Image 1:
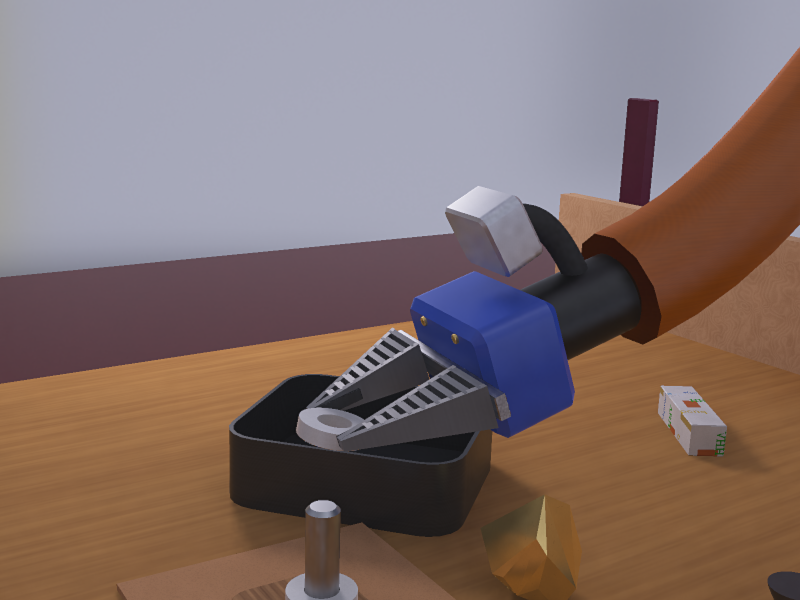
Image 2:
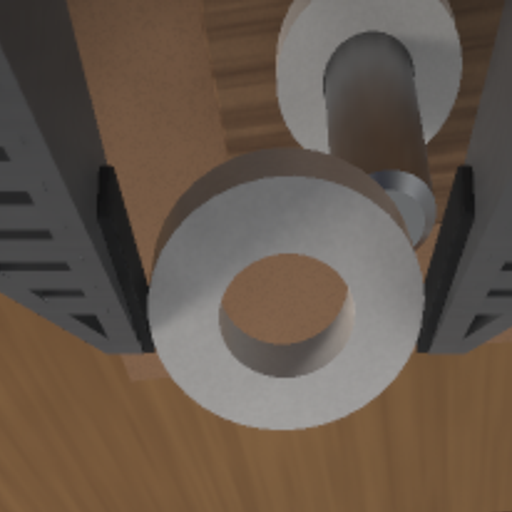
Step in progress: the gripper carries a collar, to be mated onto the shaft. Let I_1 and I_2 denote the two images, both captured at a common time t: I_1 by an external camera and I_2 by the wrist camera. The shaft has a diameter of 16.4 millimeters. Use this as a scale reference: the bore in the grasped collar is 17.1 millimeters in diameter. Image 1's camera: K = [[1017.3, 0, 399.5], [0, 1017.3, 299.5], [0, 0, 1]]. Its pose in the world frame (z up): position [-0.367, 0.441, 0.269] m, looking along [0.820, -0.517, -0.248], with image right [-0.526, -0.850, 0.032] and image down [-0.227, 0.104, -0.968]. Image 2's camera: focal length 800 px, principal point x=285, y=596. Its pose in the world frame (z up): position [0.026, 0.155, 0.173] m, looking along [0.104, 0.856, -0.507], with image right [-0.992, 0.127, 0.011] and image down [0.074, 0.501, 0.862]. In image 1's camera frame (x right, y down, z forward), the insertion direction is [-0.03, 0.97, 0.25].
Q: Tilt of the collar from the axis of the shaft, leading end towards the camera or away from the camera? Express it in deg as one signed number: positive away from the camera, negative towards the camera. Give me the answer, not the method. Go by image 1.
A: -1

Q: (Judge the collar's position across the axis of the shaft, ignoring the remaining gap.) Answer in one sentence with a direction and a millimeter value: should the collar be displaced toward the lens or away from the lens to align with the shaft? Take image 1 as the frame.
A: It should be displaced 19.0 mm toward the lens.

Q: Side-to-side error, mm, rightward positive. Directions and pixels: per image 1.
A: 3.5 mm

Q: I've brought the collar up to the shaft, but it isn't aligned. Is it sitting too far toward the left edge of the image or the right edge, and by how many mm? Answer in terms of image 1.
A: The right edge, 3.5 mm

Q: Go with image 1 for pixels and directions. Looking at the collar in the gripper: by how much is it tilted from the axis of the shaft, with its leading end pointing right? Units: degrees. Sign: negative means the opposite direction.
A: -10

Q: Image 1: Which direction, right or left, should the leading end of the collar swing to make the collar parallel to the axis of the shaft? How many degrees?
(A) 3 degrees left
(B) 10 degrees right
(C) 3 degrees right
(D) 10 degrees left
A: B
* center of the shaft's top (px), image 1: x=323, y=506
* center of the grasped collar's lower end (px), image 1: x=331, y=436
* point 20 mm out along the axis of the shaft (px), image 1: x=323, y=466
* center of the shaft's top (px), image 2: x=385, y=226
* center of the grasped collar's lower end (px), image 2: x=283, y=286
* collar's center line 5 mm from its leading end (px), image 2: x=285, y=306
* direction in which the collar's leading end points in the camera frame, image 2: [-0.05, -0.76, 0.64]
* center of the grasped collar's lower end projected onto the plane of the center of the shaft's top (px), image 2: x=281, y=166
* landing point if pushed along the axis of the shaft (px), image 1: x=330, y=488

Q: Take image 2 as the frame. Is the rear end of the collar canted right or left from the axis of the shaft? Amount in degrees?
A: right, 4 degrees

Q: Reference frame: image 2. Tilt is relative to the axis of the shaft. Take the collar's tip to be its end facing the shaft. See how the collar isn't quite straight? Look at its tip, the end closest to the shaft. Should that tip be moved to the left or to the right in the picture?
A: Right
